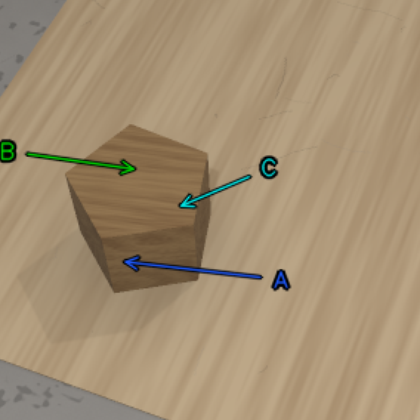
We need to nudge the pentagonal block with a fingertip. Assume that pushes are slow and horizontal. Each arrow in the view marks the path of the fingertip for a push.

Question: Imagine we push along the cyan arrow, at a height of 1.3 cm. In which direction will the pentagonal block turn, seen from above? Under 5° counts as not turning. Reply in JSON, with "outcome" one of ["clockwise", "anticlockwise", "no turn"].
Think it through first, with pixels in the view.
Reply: The push goes from (249, 176) to (181, 205).
In the view, it goes mostly left.
The center of mass is at (144, 211). Projected to the push's height, it's at (145, 221).
The push's line passes through the center of mass.
Pushing left, through the center of mass, slides it with almost no turn.
Answer: {"outcome": "no turn"}
